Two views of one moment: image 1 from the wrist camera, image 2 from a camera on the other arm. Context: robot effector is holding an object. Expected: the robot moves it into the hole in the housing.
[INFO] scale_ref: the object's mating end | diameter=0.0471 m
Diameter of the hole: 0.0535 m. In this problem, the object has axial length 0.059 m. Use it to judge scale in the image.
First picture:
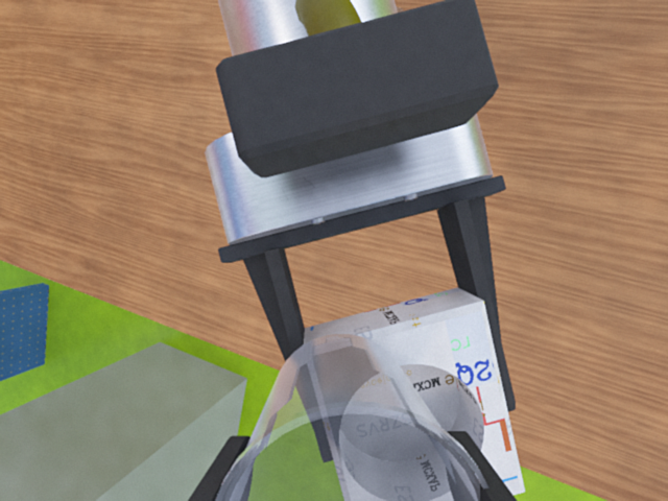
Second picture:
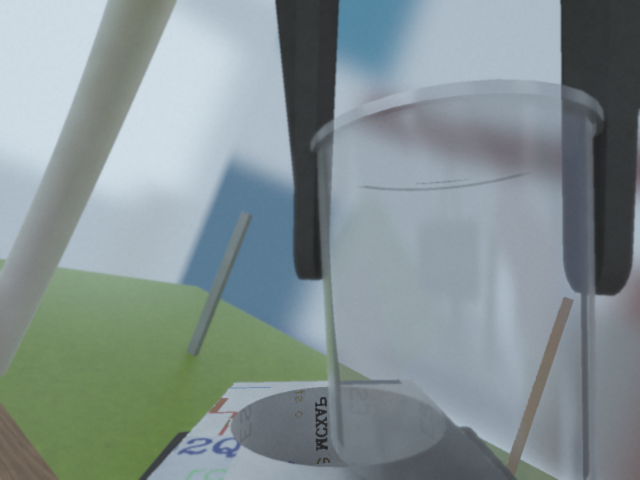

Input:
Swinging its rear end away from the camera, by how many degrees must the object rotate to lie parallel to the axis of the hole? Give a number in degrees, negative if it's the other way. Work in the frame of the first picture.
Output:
+1
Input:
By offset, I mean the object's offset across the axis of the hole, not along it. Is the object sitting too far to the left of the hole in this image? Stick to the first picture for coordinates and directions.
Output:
Yes
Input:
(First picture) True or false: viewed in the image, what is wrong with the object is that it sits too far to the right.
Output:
False
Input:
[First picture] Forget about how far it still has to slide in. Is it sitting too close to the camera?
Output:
Yes
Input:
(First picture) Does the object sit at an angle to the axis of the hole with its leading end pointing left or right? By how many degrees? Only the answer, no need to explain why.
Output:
Right, 1°
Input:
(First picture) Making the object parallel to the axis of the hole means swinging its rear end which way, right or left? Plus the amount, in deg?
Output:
Right, 1°
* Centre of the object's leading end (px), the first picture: [340, 399]
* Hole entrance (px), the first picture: [412, 435]
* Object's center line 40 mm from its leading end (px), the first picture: [348, 478]
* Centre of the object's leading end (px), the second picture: [448, 437]
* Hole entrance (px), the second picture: [336, 415]
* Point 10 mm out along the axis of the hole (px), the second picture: [335, 375]
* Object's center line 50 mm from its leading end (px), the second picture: [440, 192]
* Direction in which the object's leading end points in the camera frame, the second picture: [0.00, 0.99, -0.10]
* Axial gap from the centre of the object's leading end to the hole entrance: 2.7 mm
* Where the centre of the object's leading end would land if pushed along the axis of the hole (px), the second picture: [449, 452]
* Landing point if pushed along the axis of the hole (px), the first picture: [340, 396]
